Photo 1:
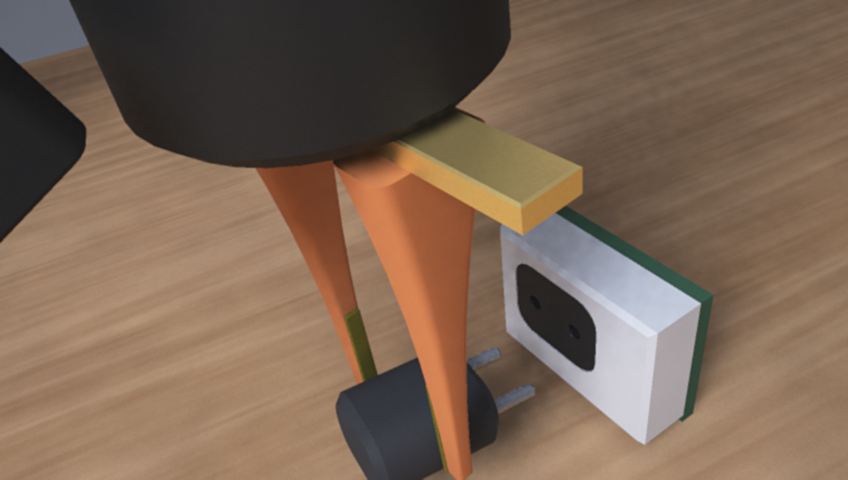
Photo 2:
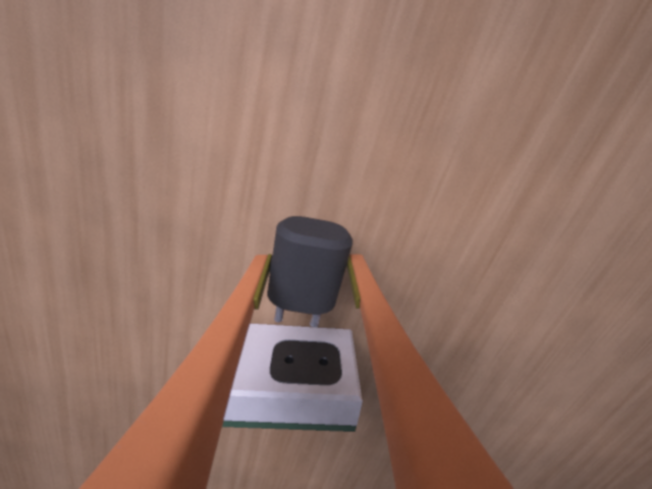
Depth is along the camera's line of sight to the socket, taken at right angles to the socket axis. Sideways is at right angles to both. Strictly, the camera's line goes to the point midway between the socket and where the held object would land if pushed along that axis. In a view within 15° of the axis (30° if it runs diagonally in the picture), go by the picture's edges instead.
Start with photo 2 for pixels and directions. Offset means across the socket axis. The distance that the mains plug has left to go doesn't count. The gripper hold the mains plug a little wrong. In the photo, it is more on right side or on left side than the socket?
Left side
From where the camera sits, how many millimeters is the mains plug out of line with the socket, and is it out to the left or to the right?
7.3 mm, to the left
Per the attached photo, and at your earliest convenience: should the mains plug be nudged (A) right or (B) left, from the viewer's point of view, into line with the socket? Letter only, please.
A
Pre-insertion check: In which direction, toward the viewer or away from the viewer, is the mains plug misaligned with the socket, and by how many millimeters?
Away from the viewer, 2.8 mm
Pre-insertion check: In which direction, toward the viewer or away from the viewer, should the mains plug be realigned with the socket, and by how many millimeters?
Toward the viewer, 2.8 mm
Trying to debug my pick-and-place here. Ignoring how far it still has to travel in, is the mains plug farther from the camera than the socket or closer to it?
Farther
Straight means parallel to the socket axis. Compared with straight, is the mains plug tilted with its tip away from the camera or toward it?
It's tilted with its tip away from the camera.
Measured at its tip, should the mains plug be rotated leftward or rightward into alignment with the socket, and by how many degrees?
Rightward, 6°
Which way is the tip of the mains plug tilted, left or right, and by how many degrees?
Left, 6 degrees
